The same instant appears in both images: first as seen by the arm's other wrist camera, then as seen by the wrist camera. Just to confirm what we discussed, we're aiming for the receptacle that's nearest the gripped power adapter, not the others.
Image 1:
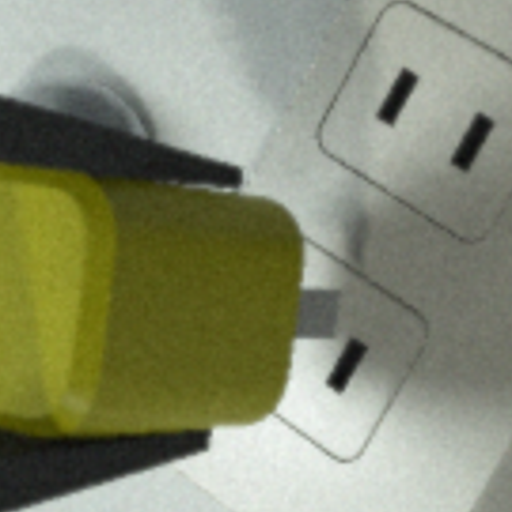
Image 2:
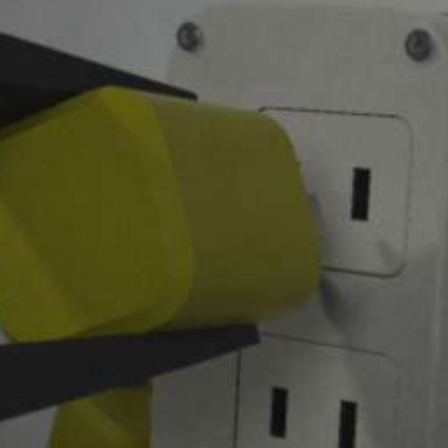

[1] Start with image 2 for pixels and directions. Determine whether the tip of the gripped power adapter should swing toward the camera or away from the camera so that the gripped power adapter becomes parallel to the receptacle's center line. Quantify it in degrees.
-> toward, 8°

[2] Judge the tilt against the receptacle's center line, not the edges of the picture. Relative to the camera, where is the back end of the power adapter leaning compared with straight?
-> Toward the camera

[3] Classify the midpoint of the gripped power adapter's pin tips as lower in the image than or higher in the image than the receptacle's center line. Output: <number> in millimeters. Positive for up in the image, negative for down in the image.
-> -5.3

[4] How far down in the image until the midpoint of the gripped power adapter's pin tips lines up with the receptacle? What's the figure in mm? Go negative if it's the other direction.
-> -5.3

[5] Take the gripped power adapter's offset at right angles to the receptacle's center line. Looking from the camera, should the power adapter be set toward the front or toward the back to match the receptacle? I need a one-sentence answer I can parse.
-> It should be set toward the front.

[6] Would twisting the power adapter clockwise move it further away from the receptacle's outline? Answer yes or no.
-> No

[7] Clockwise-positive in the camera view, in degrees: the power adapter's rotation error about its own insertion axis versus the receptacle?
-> -23°

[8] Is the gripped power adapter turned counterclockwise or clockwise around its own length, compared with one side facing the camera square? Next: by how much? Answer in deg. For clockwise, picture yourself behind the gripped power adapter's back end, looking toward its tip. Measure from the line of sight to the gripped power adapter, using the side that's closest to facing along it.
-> counterclockwise, 19°
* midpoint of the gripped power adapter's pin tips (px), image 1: x=295, y=307
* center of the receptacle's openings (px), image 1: x=311, y=341
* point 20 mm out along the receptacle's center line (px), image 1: x=237, y=341
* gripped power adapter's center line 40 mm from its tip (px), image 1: x=76, y=298
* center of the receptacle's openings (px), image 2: x=325, y=190
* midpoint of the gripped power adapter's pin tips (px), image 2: x=281, y=229
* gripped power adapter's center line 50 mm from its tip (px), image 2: x=74, y=225
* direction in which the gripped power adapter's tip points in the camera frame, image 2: [0.40, 0.01, 0.91]
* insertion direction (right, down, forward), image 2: [0.52, -0.05, 0.85]
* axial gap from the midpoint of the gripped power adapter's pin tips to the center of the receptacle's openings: 10.3 mm
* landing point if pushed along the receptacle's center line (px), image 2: x=321, y=226
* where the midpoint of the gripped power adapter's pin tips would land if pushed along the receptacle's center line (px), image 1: x=331, y=309
